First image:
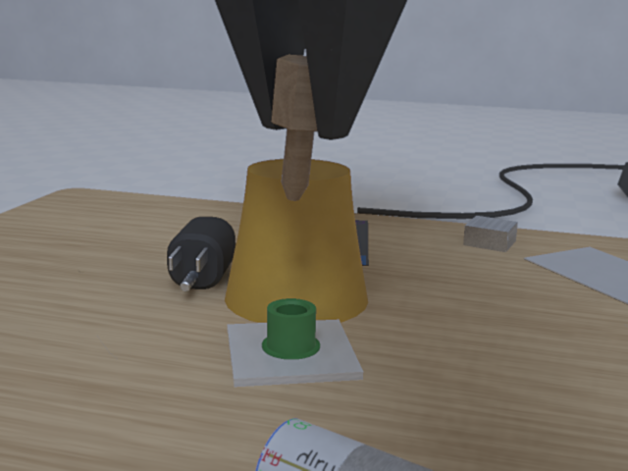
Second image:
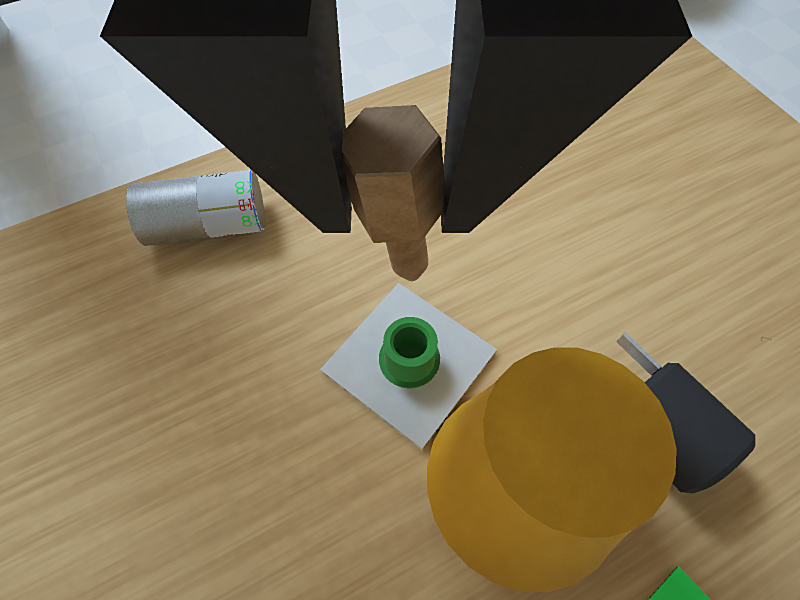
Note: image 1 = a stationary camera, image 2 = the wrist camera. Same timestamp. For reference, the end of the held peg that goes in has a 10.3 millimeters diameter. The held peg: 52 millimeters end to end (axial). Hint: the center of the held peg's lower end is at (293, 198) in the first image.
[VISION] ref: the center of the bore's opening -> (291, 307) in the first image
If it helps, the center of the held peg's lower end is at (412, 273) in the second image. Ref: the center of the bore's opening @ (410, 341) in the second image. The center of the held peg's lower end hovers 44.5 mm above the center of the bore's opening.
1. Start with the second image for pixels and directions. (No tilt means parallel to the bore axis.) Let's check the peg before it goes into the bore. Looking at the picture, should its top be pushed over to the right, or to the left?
Right

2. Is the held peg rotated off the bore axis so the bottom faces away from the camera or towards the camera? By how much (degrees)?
0°

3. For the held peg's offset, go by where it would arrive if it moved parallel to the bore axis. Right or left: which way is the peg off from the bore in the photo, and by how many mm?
Left, 0.6 mm

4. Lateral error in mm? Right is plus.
-0.6 mm

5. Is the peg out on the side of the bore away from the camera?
Yes

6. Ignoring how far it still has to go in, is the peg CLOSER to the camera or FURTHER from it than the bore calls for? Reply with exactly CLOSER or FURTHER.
FURTHER
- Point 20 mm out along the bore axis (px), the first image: (292, 259)
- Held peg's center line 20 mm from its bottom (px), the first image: (298, 147)
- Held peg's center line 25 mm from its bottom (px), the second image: (401, 219)
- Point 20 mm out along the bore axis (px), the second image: (411, 315)
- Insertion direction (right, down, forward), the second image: [0.00, 0.47, 0.88]
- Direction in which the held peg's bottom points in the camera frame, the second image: [0.13, 0.48, 0.87]
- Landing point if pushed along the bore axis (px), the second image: (408, 339)
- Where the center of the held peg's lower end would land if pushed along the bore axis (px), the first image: (291, 308)

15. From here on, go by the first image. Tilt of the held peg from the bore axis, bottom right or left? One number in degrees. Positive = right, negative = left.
-5

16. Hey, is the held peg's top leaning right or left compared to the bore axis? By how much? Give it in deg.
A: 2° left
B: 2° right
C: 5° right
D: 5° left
C

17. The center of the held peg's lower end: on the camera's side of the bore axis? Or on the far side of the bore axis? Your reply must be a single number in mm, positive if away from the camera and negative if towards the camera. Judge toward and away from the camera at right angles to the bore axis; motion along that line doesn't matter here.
-0.9

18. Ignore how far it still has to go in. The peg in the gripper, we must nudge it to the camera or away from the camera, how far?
Away from the camera, 0.9 mm.
